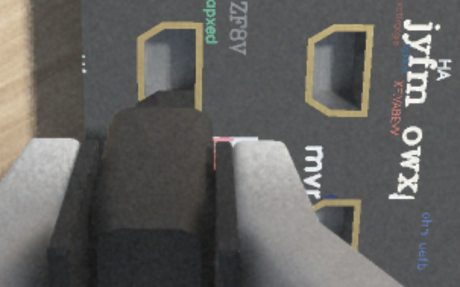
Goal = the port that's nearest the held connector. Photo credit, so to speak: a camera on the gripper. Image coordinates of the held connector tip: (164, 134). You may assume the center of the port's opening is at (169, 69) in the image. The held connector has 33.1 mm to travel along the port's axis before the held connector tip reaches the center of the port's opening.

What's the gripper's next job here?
It's lined up and straight, so push it straight in.
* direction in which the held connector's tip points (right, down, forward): [-0.02, -0.34, 0.94]
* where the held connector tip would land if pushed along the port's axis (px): (169, 70)
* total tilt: 0°
